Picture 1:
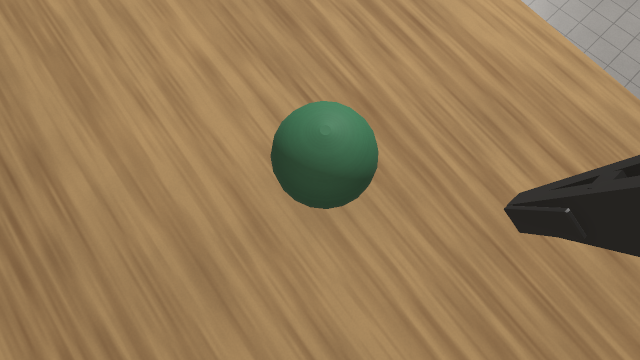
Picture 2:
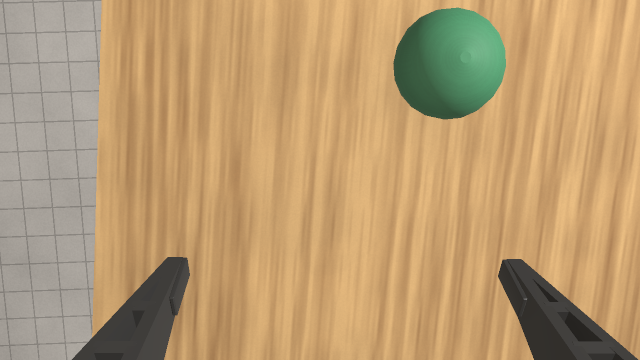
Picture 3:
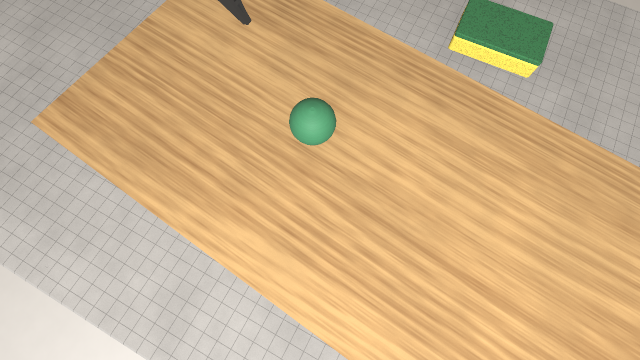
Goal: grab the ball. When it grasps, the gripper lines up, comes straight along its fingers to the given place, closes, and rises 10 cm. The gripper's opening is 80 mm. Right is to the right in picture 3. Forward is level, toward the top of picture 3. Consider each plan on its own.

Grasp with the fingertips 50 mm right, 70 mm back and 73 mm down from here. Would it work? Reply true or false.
false

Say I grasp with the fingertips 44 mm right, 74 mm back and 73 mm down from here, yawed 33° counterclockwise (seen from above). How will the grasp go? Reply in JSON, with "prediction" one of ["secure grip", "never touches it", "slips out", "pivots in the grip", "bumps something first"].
{"prediction": "slips out"}

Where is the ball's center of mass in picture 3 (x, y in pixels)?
(312, 121)

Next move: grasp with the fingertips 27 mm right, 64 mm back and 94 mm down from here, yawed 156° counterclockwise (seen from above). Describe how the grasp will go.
It's held firmly, and lifts cleanly.

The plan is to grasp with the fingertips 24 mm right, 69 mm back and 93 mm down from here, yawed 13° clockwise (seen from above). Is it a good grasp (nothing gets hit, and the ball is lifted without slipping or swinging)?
Yes.

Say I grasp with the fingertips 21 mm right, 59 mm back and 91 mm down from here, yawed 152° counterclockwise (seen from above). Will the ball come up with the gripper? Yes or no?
Yes
